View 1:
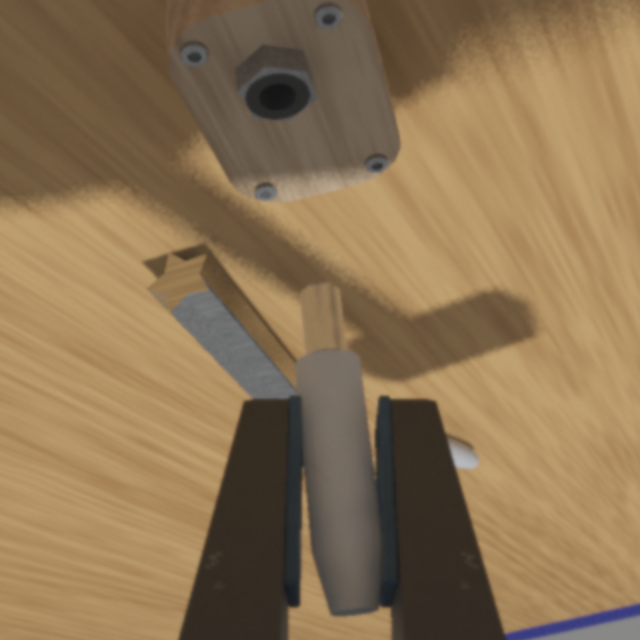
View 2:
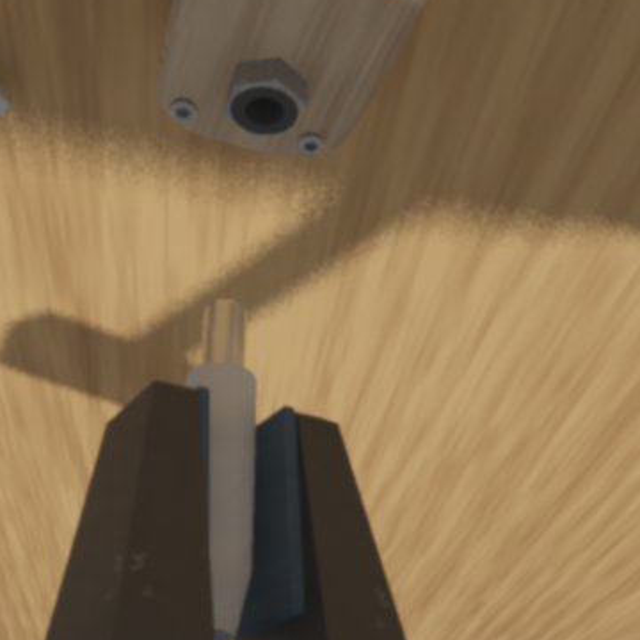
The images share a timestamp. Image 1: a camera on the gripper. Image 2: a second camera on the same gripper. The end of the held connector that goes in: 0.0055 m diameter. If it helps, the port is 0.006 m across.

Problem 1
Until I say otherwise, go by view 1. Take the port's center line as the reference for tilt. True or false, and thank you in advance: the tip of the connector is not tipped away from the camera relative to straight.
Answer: True
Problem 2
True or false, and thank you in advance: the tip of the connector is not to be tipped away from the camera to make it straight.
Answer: False
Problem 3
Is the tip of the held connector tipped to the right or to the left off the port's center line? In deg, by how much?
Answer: right, 1.6°
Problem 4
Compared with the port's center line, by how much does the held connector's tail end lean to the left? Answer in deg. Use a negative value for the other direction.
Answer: +1.6
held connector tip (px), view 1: x=319, y=288
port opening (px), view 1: x=277, y=97
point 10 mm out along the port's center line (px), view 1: x=283, y=144
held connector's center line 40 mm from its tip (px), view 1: x=353, y=597
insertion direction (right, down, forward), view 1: [-0.13, -0.82, 0.55]
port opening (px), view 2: x=264, y=111
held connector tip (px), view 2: x=226, y=307
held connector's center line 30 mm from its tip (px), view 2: x=213, y=529
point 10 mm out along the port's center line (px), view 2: x=258, y=161
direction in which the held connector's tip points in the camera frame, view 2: [0.06, -0.77, 0.64]
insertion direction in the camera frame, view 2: [0.11, -0.80, 0.59]
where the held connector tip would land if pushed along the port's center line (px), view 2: x=251, y=105
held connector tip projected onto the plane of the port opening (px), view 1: x=291, y=95
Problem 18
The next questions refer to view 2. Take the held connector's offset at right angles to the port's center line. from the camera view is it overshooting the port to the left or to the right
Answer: to the left
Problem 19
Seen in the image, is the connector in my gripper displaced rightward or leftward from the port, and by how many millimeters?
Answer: Leftward, 2.1 mm
